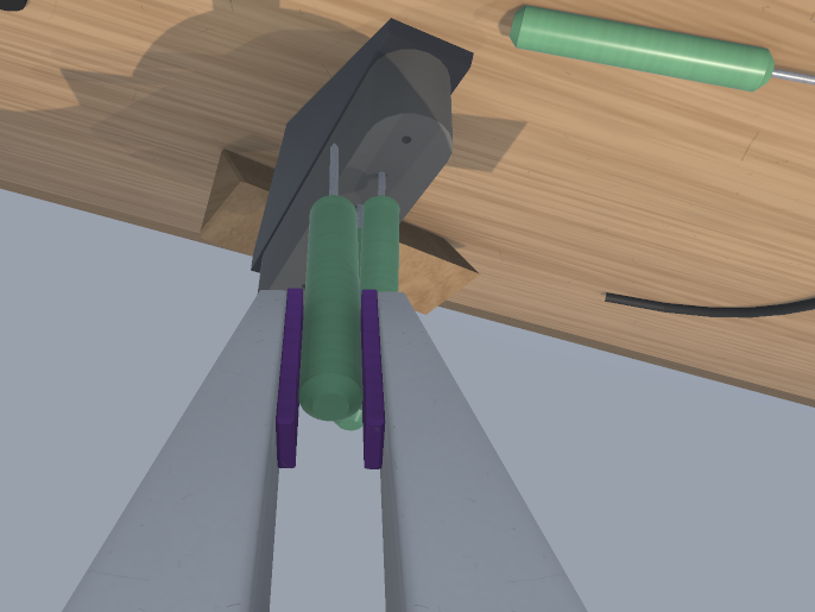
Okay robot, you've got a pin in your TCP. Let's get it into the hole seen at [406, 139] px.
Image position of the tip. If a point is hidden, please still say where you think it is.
(334, 143)

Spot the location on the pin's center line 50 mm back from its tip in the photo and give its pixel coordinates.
(332, 262)

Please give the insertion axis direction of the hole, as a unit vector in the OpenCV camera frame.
[0.04, -0.83, 0.55]

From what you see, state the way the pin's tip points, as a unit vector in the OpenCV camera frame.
[-0.01, -0.61, 0.80]

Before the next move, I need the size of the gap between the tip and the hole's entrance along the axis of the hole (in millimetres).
12.1 mm

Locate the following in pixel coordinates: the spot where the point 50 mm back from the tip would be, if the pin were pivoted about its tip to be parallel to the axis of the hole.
(320, 326)

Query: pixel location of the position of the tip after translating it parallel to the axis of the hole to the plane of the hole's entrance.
(337, 107)

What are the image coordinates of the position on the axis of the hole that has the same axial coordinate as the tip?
(406, 175)

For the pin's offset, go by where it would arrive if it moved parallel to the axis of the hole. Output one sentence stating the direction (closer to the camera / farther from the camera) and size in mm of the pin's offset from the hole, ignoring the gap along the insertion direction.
The pin is 9.5 mm closer to the camera.

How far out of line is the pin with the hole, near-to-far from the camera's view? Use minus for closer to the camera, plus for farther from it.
-9.5 mm

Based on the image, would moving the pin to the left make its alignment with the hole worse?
Yes

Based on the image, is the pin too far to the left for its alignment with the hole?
Yes

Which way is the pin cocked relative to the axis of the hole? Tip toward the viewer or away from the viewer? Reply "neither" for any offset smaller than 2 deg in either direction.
Away

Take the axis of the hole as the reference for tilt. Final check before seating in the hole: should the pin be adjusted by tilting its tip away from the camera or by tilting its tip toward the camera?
It should be adjusted by tilting its tip 19° toward the camera.

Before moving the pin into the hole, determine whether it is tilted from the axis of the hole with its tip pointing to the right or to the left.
Left

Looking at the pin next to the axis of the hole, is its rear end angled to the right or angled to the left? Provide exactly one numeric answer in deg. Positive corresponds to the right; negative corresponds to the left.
3
